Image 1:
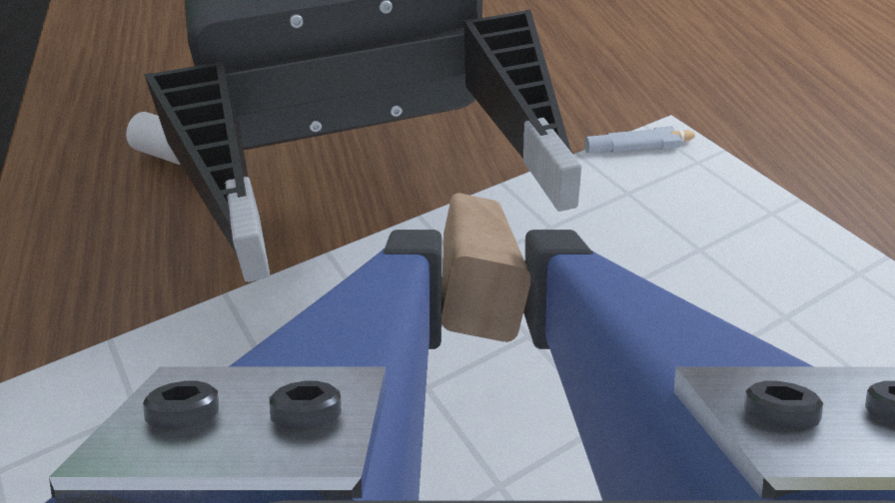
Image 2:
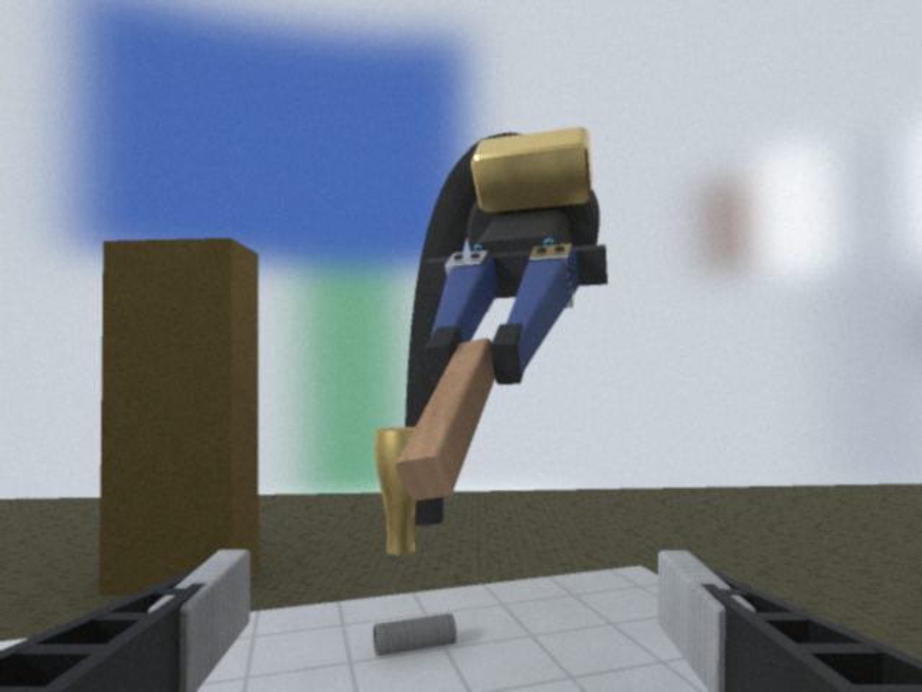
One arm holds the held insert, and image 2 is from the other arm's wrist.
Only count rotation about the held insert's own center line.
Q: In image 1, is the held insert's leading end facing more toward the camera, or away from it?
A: away
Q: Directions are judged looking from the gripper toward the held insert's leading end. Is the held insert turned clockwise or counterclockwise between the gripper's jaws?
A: clockwise
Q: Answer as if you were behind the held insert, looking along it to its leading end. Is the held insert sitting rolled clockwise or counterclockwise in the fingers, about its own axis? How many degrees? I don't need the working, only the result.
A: clockwise, 11.7°
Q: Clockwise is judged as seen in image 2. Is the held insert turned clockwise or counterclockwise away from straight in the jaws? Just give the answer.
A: counterclockwise
